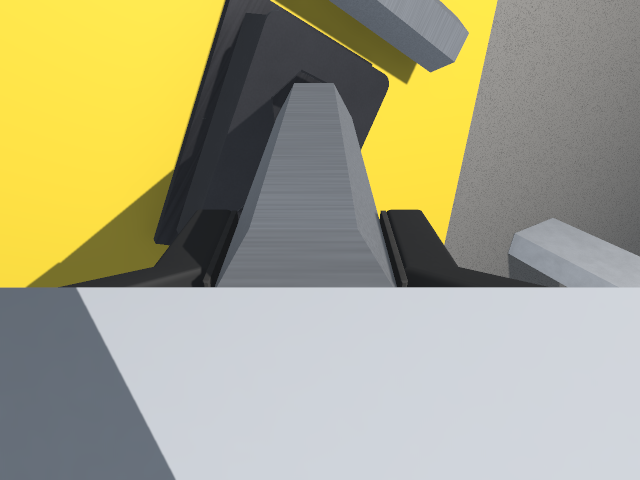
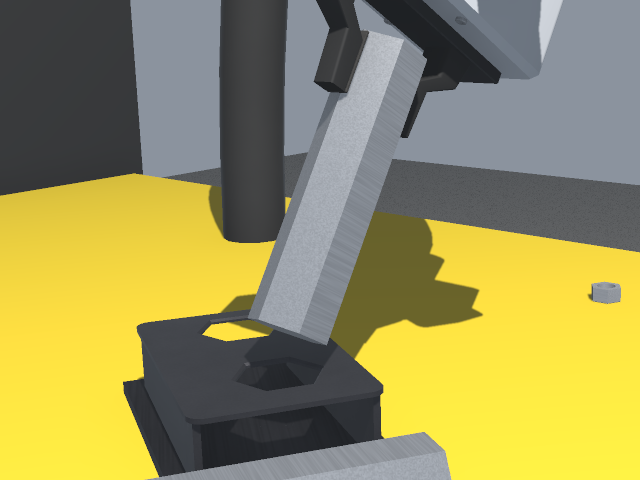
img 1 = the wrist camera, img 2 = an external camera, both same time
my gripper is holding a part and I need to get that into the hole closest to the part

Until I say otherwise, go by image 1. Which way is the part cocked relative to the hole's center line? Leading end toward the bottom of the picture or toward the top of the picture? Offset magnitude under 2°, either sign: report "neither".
up

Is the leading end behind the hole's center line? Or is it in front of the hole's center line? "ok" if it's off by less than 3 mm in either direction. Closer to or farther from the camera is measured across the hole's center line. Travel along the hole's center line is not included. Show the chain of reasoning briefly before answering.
Image 1: leading end at [314, 118], hole at [304, 112]
Image 2: leading end at [286, 331], hole at [278, 373]
Let g be the gap along the axis, d the offset away from image 1's camera, and s the offset downward in image 1
s ≈ 0.5 mm
In image 1 it looks 5.0 mm out along the axis: 0.52 g + 0.85 d = 5.0
In image 2 it looks 16.1 mm out along the axis: 0.94 g - 0.08 d + 0.34 s = 16.1
Solving: g = 16.6 mm, d = -4.3 mm
=> in front

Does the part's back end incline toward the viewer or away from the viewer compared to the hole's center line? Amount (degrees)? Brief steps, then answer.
Leading end at [314, 118]
50 mm back along its center line: [312, 156]
If it were straight, that would be at [383, 151]
The difference has a component of 49.9 px toward the viewer
At about 2.21 px/mm, that's 49.9 / 2.21 = 22.6 mm
Its back end leans asin(22.6 / 50) = 27° that way, so its leading end points away from the viewer
=> toward, 27°

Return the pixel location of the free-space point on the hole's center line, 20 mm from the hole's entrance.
[325, 122]

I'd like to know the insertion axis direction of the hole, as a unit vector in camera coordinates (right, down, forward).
[-0.51, -0.47, 0.72]

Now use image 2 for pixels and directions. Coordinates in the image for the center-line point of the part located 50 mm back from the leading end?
[328, 214]

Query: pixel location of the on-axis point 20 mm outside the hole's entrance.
[276, 325]

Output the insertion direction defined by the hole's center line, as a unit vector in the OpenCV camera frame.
[0.03, 0.97, 0.23]

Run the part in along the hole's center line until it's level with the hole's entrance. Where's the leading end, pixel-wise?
[288, 371]

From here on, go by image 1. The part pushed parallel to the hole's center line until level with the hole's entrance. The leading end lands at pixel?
[297, 109]

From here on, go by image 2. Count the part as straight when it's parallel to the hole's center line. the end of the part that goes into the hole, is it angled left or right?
left

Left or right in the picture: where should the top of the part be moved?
Left
